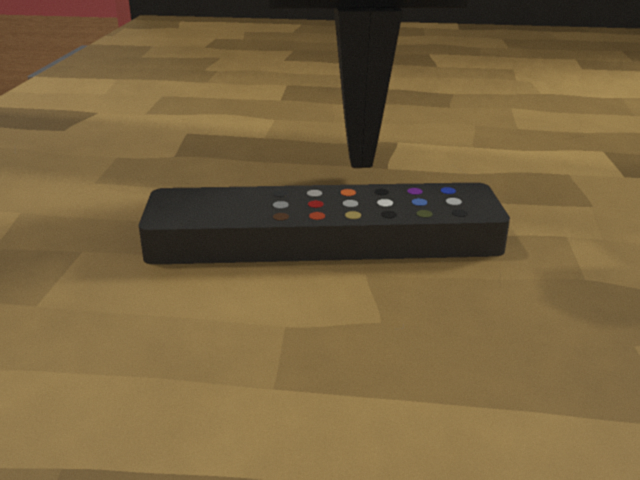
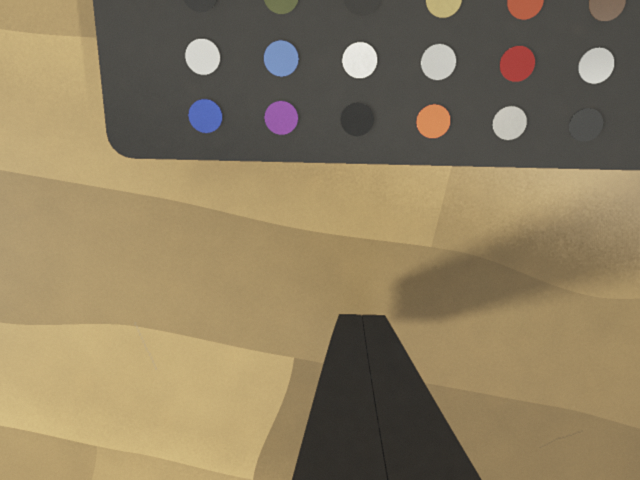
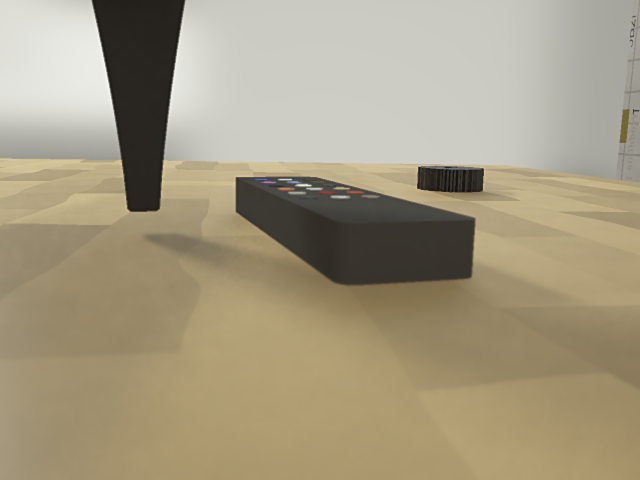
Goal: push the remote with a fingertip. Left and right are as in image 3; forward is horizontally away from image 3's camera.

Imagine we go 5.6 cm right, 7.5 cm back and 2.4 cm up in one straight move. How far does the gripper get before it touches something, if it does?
All the way
